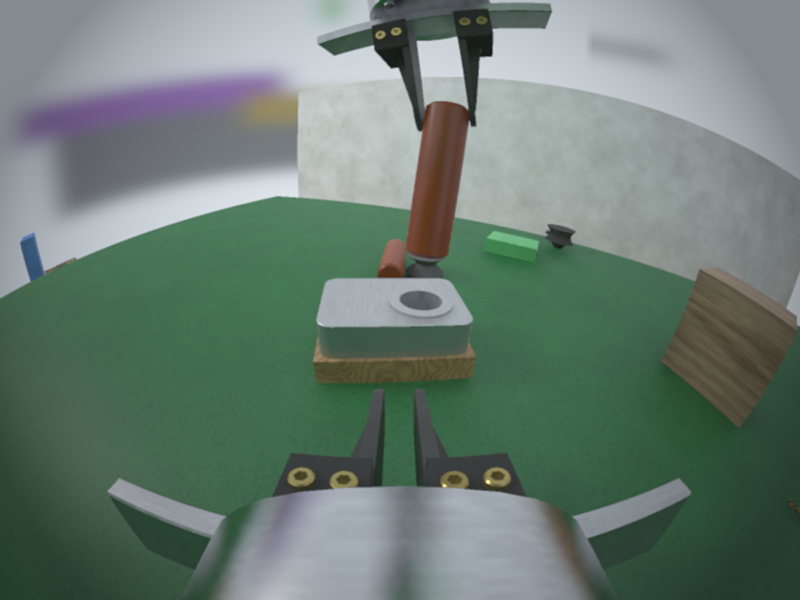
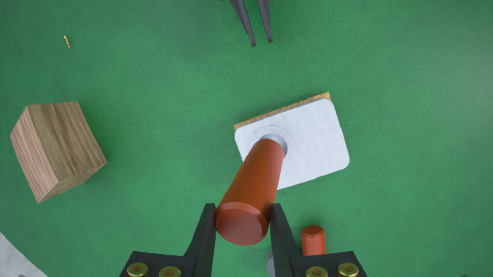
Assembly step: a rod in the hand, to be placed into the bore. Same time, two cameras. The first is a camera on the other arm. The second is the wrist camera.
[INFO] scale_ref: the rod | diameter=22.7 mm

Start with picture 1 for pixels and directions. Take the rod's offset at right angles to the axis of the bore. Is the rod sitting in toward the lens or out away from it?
in

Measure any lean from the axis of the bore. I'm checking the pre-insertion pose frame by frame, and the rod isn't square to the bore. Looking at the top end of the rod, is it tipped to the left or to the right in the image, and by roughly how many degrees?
To the right, about 4°

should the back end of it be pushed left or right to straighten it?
left

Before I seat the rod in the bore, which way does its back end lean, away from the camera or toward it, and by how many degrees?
Away from the camera, by 9 degrees.
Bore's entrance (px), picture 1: [420, 299]
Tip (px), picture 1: [426, 254]
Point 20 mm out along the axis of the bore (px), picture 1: [423, 266]
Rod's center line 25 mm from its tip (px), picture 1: [433, 207]
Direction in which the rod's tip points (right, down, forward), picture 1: [-0.14, 0.93, 0.33]
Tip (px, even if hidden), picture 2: [267, 153]
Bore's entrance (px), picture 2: [271, 148]
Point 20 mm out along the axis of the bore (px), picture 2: [269, 154]
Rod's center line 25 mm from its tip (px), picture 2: [261, 169]
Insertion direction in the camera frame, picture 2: [0.18, -0.15, 0.97]
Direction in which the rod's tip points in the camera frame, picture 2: [0.23, -0.30, 0.92]
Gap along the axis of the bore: 27.7 mm
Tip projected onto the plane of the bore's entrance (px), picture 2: [270, 145]
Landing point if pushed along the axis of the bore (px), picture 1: [421, 302]
